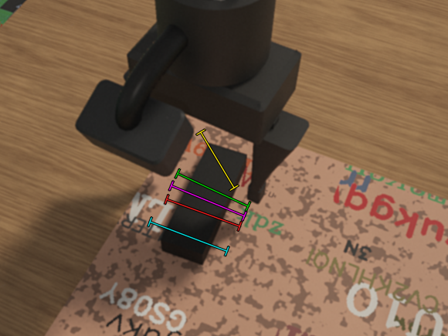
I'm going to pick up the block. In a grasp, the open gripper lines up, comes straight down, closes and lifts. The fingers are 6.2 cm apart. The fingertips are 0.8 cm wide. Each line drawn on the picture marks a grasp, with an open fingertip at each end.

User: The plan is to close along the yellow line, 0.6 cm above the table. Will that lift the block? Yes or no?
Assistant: No
